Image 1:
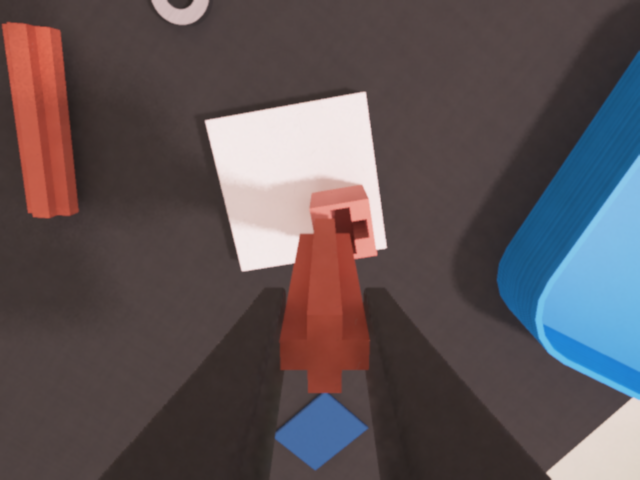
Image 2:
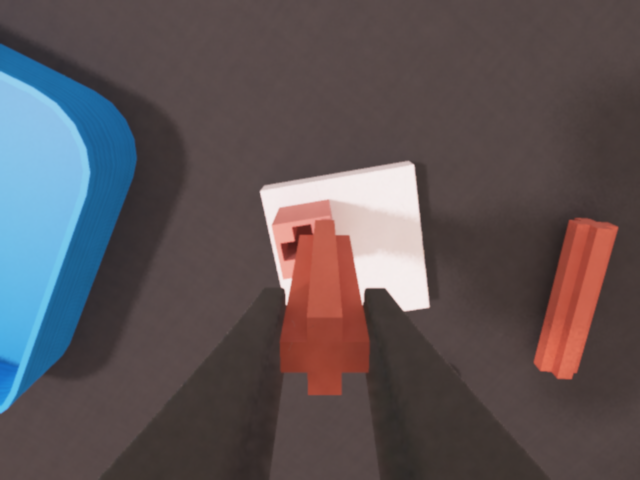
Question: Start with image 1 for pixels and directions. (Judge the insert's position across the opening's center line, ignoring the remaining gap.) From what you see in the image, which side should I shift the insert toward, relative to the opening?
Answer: The right

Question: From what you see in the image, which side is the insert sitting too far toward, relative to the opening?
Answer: The left

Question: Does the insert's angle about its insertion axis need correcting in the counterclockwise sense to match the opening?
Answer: Yes.

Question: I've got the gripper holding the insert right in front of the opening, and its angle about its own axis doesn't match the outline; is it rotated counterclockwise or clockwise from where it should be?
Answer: It's rotated 10° clockwise from where it should be.

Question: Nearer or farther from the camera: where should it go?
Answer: nearer
